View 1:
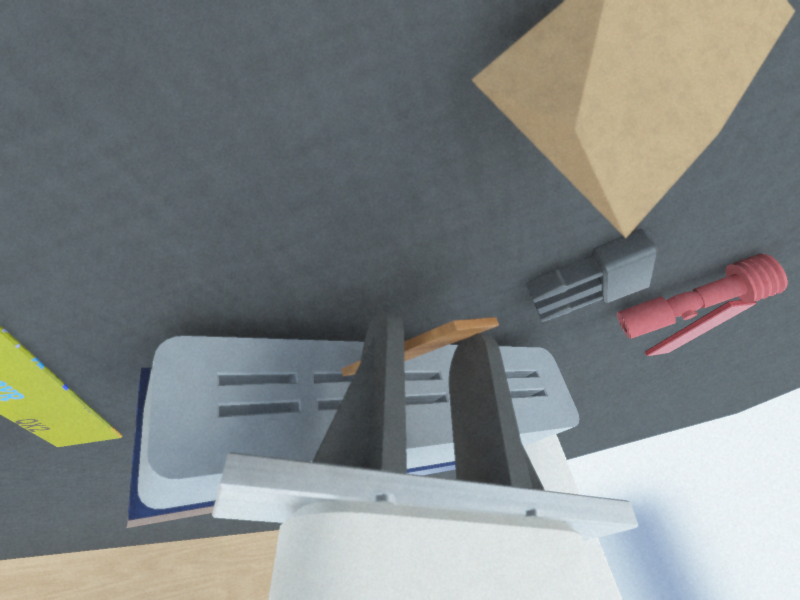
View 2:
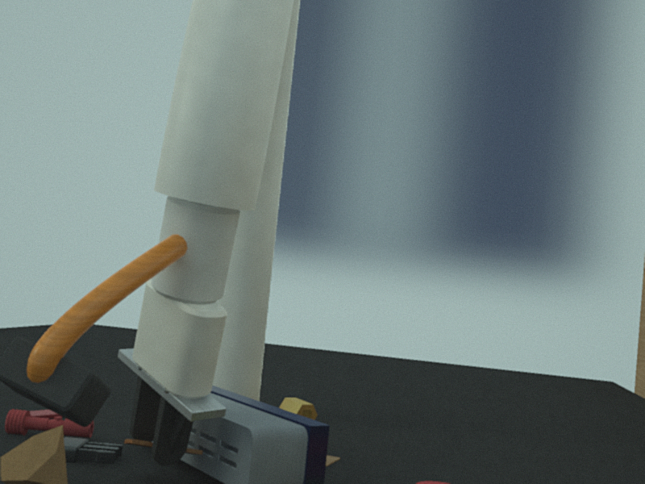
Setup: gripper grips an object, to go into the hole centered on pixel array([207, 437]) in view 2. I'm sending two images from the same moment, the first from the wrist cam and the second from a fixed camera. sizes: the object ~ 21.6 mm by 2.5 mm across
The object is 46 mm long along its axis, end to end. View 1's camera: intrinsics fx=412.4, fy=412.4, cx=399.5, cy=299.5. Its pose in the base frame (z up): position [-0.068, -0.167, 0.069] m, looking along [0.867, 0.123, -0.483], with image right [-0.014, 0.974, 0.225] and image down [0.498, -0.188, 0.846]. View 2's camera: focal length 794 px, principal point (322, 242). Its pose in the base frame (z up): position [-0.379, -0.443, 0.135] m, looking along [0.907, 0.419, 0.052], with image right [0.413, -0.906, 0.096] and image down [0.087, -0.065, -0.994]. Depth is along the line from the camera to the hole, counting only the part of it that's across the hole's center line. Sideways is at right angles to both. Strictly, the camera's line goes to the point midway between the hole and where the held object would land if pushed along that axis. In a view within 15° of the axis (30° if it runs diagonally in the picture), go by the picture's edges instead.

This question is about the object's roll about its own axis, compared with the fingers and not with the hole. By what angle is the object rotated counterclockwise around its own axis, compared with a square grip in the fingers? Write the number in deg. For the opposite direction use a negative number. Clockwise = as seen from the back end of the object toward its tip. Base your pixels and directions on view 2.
+26
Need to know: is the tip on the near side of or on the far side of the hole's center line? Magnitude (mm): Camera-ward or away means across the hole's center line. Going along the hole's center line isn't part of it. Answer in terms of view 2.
9 mm to the far side
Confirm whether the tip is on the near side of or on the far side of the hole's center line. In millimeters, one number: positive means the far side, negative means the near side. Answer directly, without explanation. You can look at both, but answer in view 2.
+9
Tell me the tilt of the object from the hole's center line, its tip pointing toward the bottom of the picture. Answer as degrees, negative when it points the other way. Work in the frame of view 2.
+11
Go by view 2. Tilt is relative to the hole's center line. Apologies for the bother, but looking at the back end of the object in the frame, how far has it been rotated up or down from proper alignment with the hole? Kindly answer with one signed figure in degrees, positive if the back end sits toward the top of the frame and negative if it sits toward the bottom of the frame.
+11°
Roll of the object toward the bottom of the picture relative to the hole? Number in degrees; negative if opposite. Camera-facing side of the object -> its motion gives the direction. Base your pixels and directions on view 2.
-12
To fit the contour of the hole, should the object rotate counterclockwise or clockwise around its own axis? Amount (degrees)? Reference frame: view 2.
12 deg clockwise
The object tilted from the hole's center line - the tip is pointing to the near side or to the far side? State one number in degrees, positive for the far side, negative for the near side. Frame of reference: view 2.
-11
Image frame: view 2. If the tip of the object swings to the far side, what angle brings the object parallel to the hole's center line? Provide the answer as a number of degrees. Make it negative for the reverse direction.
+11
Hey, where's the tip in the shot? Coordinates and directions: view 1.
(366, 368)
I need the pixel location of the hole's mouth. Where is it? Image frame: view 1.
(351, 402)
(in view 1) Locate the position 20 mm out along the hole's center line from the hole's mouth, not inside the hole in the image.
(380, 377)
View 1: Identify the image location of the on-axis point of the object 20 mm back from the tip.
(409, 350)
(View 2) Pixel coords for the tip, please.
(197, 452)
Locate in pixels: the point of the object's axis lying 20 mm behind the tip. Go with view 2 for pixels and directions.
(167, 447)
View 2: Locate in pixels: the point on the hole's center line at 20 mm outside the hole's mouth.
(179, 438)
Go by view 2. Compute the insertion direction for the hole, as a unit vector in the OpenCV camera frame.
[0.81, 0.11, 0.58]
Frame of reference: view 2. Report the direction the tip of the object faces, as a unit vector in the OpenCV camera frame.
[0.90, 0.25, 0.37]
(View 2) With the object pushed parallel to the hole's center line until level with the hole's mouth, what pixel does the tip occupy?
(201, 452)
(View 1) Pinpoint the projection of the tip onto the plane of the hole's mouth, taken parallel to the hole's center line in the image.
(363, 371)
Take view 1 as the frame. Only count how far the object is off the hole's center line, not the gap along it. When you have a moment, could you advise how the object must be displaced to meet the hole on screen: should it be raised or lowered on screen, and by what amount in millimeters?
Lowered, 5 mm
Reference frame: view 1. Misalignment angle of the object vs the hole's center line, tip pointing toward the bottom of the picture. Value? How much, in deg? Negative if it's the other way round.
-14
